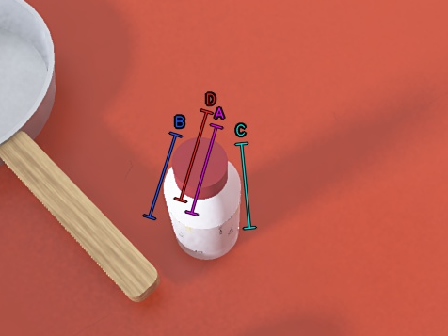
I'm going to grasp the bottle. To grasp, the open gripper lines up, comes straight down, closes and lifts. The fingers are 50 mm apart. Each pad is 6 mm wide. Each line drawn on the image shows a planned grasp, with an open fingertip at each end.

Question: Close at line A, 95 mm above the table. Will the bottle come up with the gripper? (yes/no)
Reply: yes
